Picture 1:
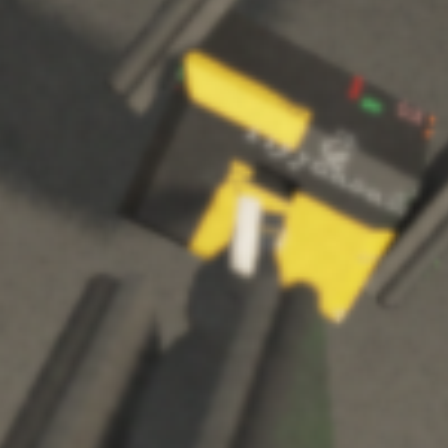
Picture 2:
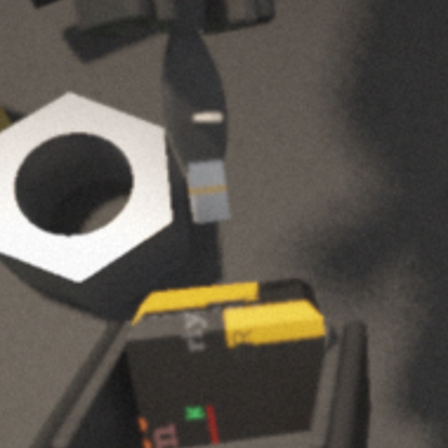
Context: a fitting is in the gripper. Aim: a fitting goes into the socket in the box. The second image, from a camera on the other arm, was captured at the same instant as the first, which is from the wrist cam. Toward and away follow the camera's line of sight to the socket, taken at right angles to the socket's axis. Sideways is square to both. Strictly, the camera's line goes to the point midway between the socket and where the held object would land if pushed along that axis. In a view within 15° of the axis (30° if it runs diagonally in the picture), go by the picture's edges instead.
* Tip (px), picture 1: (265, 216)
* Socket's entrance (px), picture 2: (226, 302)
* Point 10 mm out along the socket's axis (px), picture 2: (214, 228)
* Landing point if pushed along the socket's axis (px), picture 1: (285, 161)
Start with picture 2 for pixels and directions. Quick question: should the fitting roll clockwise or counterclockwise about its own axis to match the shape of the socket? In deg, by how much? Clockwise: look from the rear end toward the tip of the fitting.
Unclear from this view: probably between 37° clockwise and 8° clockwise. I'd look again from closer, or from another side.
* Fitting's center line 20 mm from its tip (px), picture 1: (221, 334)
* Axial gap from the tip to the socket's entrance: 11 mm
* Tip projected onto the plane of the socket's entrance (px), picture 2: (225, 307)
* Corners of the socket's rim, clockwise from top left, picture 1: (256, 162), (301, 185), (290, 204), (246, 182)
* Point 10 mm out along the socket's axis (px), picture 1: (255, 232)
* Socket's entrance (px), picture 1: (273, 183)
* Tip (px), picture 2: (212, 220)
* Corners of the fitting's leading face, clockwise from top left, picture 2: (194, 221), (226, 217), (230, 218), (198, 223)
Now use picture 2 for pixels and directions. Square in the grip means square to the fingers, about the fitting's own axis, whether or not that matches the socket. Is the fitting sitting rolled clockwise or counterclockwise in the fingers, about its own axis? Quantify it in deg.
Can't tell exactly from this view: probably between 26° clockwise and 3° counterclockwise. I'd look again from closer, or from another side.
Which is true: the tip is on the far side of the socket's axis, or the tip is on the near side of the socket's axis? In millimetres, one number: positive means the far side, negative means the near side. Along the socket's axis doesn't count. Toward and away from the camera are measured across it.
-3
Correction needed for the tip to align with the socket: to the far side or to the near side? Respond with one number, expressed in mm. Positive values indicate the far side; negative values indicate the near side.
3
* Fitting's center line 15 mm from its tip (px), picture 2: (193, 95)
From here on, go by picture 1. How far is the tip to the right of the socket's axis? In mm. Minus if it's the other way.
0
